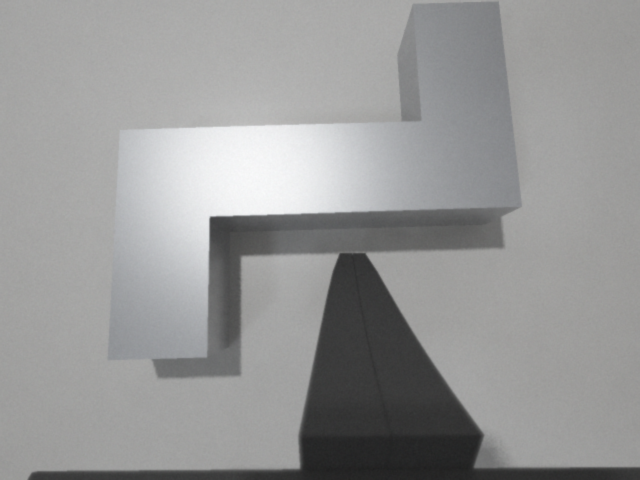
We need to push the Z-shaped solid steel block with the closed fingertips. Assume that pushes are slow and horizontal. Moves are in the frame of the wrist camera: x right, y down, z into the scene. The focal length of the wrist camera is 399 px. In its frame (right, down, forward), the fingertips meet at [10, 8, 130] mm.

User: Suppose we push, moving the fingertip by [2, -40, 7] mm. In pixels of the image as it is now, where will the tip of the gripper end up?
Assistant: [357, 146]

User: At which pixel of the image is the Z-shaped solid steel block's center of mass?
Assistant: [317, 181]

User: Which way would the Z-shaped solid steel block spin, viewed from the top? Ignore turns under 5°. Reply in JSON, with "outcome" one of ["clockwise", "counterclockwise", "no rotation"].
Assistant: {"outcome": "counterclockwise"}
